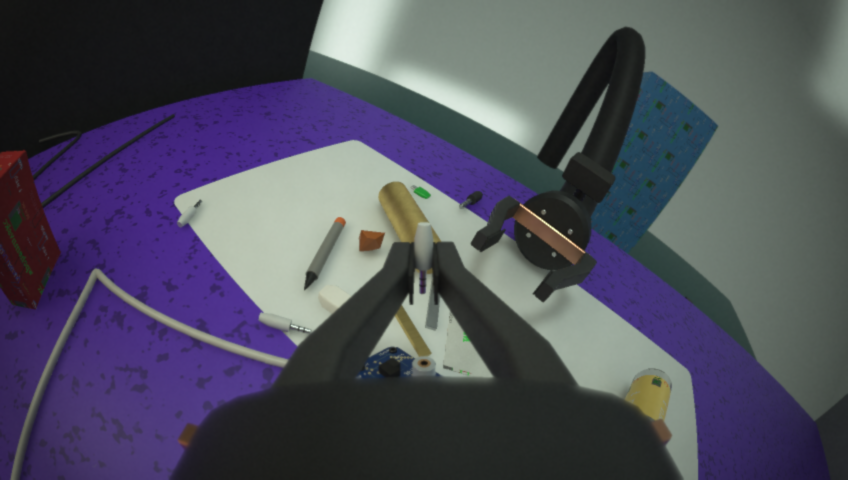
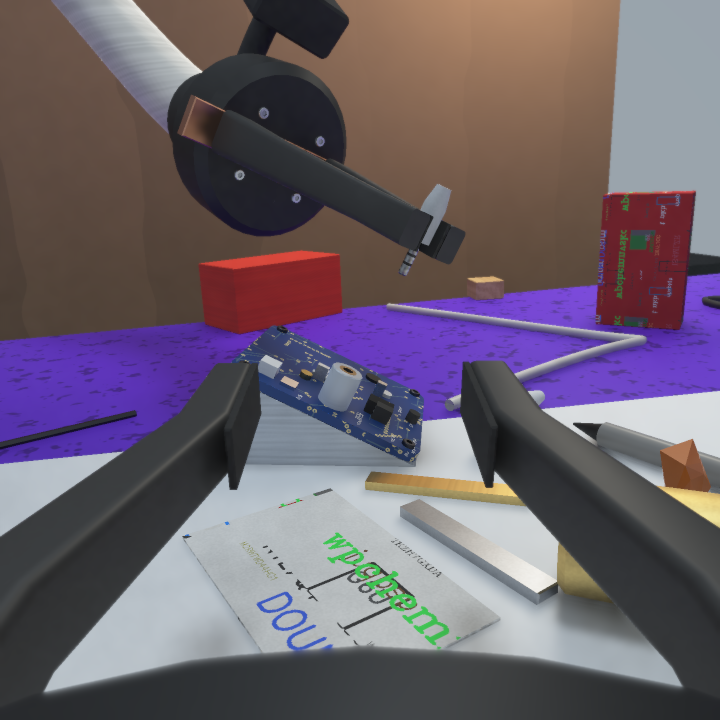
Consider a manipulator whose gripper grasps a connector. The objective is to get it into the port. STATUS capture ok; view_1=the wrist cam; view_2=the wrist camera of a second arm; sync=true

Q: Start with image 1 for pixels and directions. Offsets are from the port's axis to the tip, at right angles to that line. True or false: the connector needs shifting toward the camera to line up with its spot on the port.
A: True
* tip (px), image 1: [422, 293]
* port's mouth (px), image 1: [424, 363]
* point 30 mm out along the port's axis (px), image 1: [425, 317]
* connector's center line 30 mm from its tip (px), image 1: [424, 233]
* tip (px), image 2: [401, 274]
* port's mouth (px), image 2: [348, 370]
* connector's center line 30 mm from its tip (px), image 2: [438, 199]
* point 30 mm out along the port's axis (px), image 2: [380, 302]
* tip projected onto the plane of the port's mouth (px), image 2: [353, 373]
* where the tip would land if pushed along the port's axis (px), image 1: [420, 361]
